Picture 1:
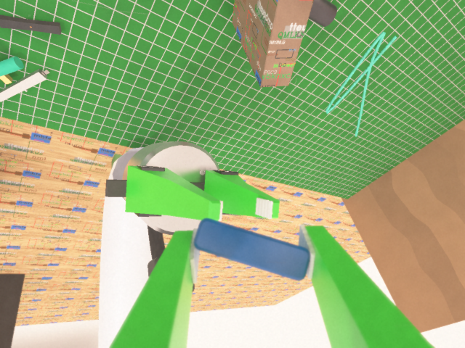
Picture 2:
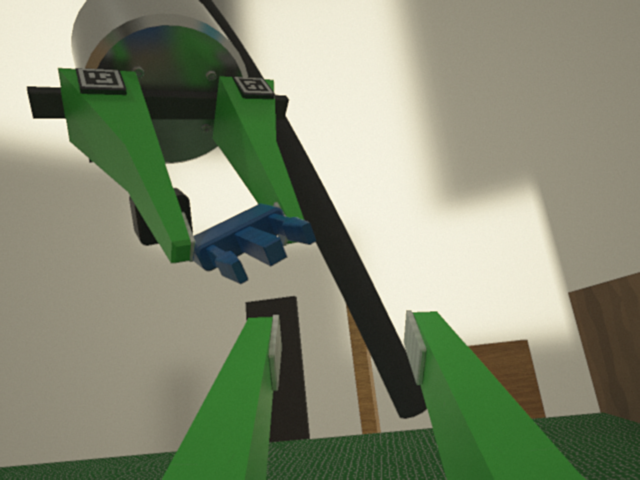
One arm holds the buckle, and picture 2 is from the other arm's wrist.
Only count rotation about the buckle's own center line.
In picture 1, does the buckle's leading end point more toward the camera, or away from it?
away
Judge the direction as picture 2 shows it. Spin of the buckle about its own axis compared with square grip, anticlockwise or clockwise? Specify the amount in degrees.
anticlockwise, 19°
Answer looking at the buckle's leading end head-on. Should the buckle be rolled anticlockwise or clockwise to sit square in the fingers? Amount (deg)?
clockwise, 19°
